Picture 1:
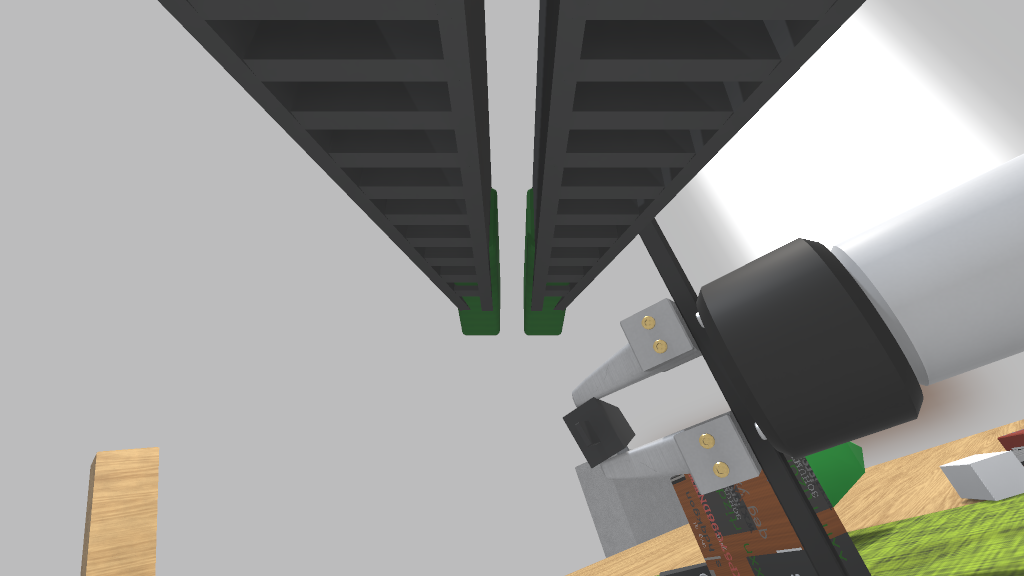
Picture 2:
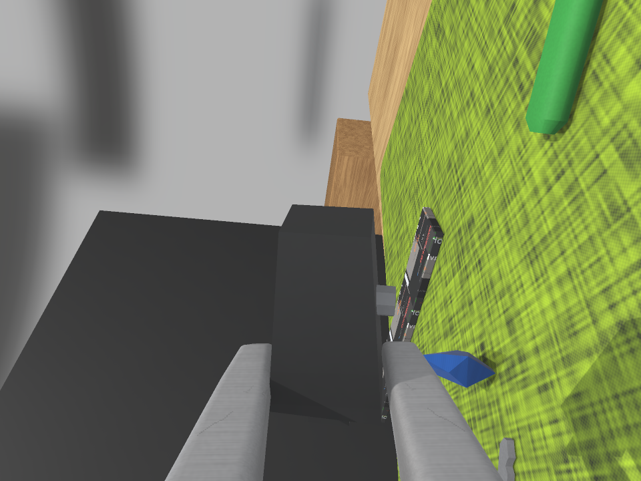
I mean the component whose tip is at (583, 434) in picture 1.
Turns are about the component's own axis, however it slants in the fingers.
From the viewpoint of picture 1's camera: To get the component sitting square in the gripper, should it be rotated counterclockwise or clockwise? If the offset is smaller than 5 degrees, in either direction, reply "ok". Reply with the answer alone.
Clockwise
